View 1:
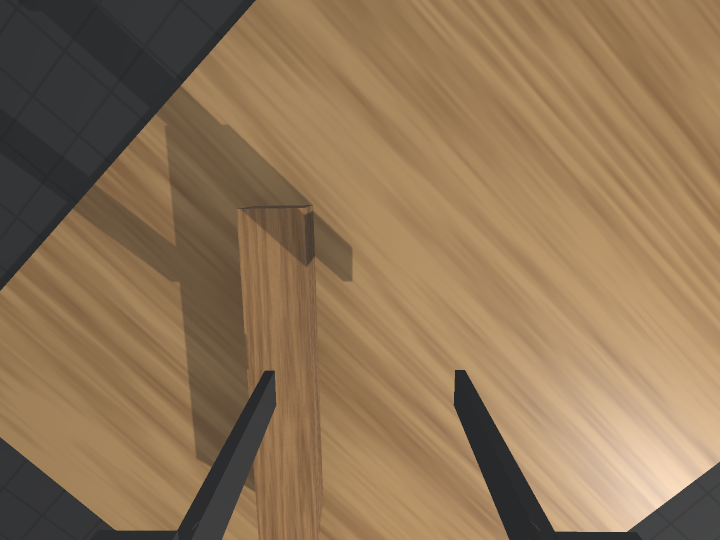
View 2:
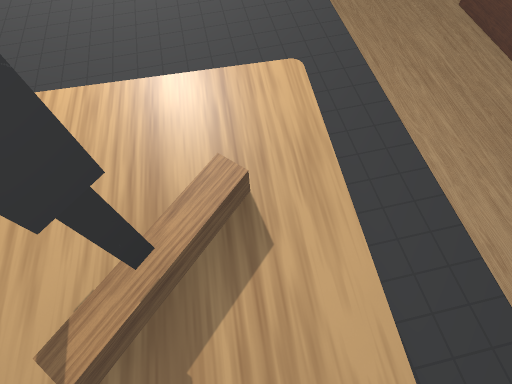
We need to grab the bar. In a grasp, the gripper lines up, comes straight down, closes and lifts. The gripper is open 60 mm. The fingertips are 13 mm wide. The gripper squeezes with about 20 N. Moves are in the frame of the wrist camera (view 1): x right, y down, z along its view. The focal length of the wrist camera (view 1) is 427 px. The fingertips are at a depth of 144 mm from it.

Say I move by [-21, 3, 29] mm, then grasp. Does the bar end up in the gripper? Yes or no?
Yes

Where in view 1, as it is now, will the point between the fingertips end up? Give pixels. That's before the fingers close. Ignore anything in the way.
[311, 374]

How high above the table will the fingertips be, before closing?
5 mm

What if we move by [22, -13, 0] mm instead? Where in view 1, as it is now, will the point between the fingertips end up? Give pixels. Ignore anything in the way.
[429, 347]

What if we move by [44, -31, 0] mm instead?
[493, 295]

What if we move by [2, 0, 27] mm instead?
[368, 368]

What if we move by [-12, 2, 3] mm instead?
[330, 389]

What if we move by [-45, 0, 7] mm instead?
[237, 383]
